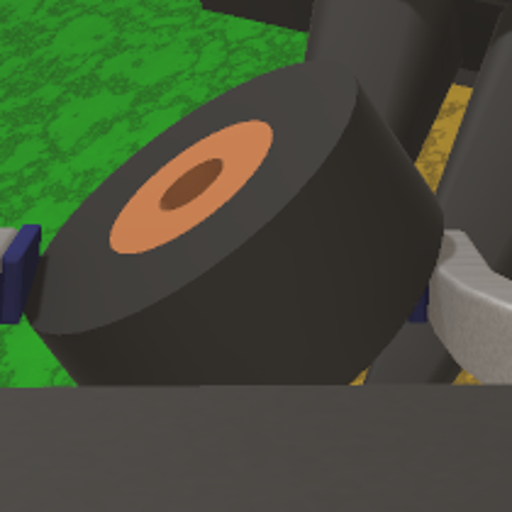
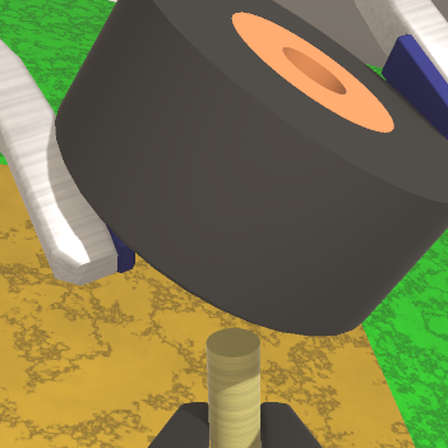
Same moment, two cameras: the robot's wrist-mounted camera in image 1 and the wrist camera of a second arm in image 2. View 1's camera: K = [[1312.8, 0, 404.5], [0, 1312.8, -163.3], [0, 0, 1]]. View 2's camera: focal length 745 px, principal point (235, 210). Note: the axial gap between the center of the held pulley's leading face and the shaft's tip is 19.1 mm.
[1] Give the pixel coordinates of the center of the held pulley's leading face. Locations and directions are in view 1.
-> (284, 313)
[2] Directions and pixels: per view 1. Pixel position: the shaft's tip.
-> (293, 405)
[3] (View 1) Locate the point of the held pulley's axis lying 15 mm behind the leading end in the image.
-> (211, 212)
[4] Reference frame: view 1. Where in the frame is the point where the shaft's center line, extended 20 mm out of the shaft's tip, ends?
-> (274, 307)
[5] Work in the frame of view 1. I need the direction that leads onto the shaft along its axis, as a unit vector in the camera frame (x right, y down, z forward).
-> [0.06, 0.81, 0.59]
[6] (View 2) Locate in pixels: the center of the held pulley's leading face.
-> (220, 202)
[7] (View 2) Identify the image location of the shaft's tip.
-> (233, 342)
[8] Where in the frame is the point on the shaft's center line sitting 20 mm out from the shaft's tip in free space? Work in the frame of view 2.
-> (230, 194)
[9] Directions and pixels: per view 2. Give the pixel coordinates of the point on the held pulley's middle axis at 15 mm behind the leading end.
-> (293, 100)
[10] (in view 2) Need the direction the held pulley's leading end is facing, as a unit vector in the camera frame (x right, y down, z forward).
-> [-0.53, 0.74, 0.42]
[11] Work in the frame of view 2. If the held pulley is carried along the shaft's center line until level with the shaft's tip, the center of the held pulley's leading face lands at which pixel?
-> (224, 342)
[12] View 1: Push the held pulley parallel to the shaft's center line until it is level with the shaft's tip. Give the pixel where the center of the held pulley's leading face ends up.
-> (302, 407)
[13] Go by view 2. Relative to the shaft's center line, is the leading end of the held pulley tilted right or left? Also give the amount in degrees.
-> Left, 33°
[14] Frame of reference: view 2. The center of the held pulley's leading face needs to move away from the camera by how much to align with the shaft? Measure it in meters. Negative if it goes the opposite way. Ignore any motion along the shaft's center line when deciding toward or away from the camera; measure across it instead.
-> 0.0001
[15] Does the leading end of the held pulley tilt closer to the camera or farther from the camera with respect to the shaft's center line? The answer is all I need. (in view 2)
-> Farther
